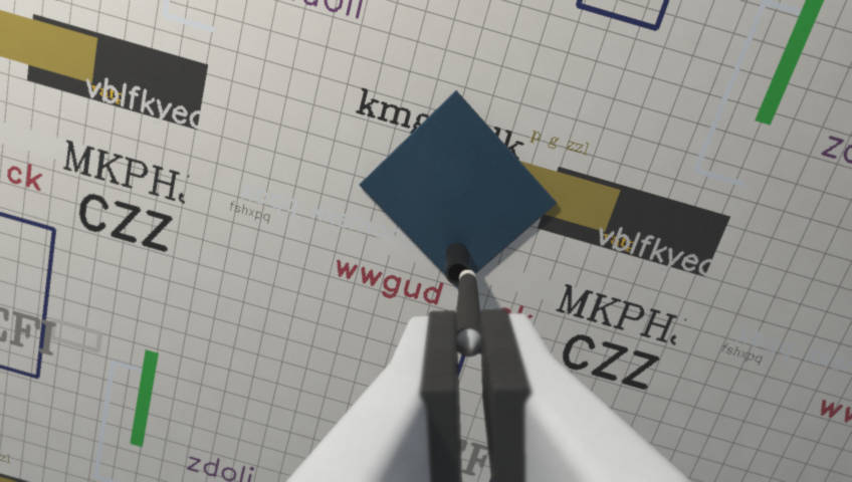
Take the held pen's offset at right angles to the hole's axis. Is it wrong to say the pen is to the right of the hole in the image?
No
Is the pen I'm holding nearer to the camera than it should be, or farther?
It's nearer than it should be.
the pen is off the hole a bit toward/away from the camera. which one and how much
toward, 1.9 mm
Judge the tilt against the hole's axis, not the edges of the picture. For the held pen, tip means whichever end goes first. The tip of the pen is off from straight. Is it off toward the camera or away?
away
